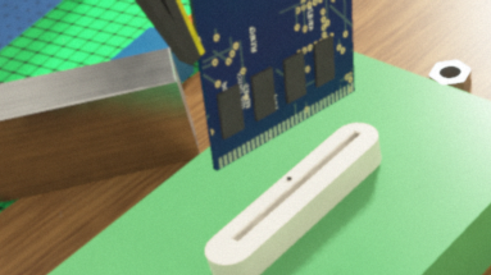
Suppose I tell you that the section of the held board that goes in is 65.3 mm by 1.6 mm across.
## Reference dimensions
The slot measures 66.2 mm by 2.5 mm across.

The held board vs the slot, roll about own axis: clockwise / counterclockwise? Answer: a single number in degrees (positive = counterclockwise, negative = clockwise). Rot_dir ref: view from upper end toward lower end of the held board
-1
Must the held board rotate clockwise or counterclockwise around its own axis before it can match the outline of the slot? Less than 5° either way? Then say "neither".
neither
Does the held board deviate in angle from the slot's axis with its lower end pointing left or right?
Left
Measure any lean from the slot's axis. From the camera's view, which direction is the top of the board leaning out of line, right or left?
Right
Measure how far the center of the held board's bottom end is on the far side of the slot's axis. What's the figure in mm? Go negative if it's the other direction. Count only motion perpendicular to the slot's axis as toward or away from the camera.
-2.8
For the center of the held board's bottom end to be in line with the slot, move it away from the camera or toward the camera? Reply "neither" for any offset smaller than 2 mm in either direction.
Away
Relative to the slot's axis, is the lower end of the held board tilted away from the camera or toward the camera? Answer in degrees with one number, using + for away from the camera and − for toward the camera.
-5
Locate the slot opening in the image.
(299, 183)
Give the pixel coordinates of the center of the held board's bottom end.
(288, 128)
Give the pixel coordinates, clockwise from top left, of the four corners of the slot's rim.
(232, 237), (354, 131), (359, 133), (238, 240)
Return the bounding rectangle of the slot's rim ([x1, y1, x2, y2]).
[232, 131, 359, 240]
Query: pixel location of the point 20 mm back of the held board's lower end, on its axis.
(283, 72)
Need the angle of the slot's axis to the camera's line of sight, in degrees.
51
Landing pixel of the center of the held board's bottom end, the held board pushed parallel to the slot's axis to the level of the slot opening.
(302, 188)
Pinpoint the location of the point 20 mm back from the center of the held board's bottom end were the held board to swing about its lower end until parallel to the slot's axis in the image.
(276, 76)
